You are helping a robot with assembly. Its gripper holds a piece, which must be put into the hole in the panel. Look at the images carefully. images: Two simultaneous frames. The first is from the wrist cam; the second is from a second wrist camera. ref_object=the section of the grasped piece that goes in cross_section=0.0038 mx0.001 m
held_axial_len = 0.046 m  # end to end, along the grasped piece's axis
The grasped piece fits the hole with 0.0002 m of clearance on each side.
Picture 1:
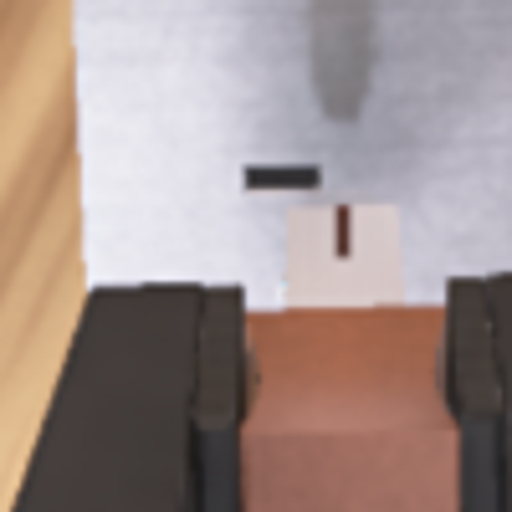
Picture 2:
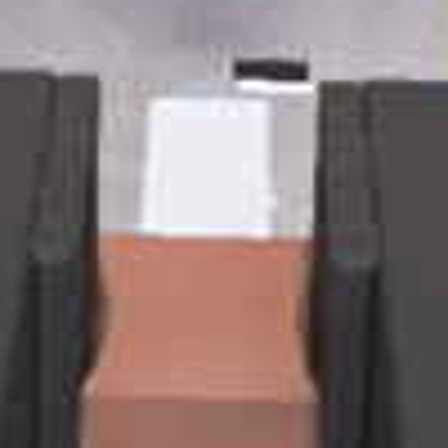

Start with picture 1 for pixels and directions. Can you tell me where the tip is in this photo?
(342, 194)

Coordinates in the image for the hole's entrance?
(281, 178)

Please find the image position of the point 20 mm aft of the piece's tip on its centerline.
(345, 314)

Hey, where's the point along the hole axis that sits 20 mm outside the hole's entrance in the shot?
(277, 291)

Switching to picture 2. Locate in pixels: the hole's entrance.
(271, 73)

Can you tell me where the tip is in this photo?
(209, 81)

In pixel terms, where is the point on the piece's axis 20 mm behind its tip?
(205, 228)

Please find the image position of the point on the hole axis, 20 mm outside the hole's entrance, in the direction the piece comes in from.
(275, 219)

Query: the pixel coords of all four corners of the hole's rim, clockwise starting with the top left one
(233, 61), (309, 63), (308, 86), (232, 84)

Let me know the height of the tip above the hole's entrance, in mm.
2.4 mm

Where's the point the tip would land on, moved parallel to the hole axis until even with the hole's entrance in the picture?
(209, 66)

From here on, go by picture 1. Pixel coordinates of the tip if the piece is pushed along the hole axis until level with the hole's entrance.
(341, 182)

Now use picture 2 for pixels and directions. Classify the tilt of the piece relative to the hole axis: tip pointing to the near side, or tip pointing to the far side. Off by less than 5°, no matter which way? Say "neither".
neither

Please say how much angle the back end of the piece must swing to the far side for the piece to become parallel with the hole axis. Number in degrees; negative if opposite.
0

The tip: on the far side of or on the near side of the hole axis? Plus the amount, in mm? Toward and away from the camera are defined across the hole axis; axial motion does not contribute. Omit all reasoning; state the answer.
near side, 0.4 mm
